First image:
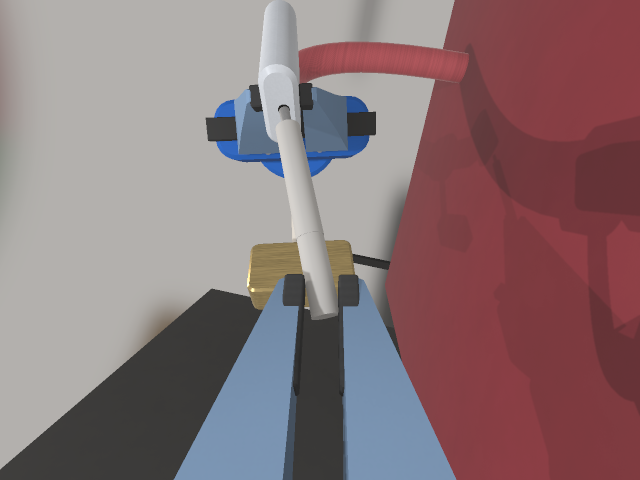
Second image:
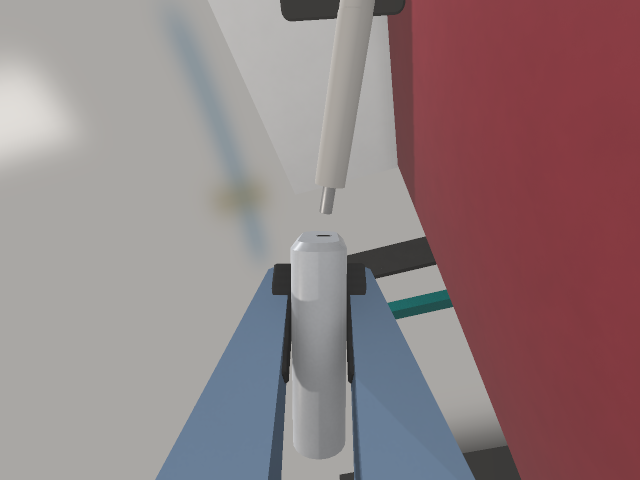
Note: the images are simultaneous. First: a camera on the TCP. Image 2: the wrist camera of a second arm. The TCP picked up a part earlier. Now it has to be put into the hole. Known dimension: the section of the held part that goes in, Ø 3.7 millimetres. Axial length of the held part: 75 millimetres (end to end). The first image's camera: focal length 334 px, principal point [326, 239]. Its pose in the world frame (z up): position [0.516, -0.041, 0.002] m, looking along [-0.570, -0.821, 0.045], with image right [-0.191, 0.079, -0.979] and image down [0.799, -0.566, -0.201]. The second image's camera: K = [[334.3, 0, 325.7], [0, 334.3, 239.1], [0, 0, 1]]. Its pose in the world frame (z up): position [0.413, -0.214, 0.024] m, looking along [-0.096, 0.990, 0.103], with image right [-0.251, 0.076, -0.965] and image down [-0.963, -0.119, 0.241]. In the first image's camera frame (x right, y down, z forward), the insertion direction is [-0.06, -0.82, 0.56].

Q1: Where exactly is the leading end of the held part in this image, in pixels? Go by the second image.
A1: [325, 212]
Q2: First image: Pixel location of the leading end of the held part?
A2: [284, 110]
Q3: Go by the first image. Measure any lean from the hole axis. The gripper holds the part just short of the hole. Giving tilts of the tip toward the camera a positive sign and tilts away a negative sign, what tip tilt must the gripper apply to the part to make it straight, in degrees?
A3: -12°
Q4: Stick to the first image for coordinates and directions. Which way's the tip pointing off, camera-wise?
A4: Toward the camera.
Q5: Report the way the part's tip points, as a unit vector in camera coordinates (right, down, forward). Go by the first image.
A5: [-0.20, -0.91, 0.36]
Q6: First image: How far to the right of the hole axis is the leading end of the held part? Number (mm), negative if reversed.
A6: 0.0
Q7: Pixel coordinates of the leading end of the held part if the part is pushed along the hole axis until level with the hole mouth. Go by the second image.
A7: [325, 234]
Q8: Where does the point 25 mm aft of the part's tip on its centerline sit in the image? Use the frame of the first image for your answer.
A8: [295, 167]
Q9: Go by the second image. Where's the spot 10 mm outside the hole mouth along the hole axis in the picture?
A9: [323, 200]
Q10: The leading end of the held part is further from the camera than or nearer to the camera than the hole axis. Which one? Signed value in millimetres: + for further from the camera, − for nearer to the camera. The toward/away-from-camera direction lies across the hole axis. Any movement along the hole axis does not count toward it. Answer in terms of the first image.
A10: -4.3
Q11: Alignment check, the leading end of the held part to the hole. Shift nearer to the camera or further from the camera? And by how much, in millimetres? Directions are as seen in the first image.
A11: 4.3 mm further
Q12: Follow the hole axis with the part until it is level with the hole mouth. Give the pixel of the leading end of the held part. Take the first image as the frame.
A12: [284, 99]
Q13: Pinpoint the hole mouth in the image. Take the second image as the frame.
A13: [323, 235]
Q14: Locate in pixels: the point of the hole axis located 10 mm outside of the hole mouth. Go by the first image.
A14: [283, 126]
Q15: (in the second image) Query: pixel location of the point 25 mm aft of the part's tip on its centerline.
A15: [338, 124]
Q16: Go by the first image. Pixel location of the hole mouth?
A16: [284, 109]
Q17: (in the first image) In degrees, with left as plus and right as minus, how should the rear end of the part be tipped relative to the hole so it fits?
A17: +10°
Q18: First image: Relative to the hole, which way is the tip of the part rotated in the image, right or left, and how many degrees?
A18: Left, 10 degrees
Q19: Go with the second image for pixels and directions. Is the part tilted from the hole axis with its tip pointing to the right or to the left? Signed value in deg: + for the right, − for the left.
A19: -8
